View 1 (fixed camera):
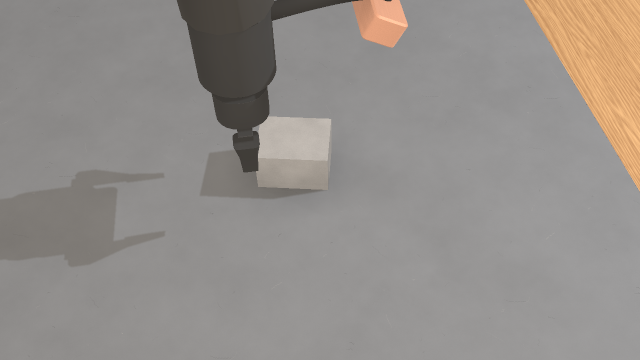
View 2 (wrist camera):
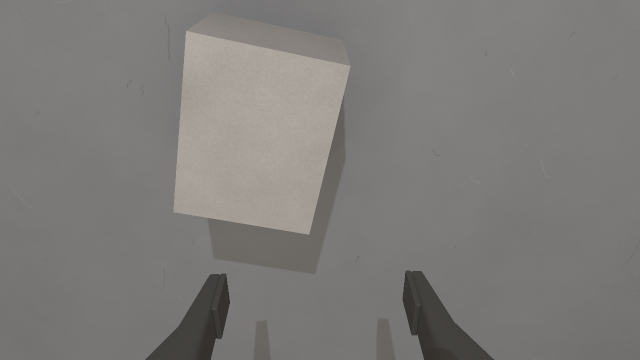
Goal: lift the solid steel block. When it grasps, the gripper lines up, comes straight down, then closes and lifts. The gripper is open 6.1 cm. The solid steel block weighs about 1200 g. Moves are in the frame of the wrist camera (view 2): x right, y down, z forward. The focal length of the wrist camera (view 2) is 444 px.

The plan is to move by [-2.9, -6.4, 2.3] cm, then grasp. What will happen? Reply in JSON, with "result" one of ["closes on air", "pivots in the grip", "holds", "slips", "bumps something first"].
{"result": "bumps something first"}

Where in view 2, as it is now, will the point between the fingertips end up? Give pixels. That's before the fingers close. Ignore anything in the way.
[244, 113]
